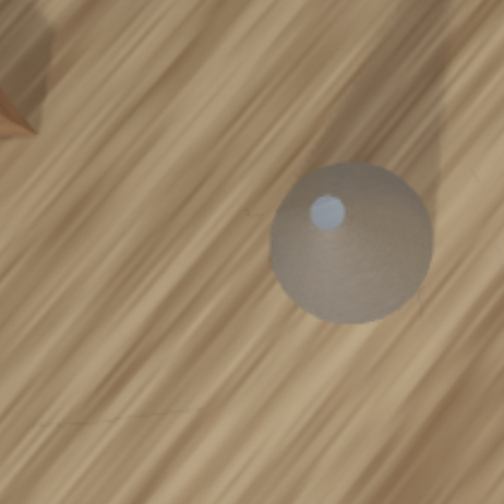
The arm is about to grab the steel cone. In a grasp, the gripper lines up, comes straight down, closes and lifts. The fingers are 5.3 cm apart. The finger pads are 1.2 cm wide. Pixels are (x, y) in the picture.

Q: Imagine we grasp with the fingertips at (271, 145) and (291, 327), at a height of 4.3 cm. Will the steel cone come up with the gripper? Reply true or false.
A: false
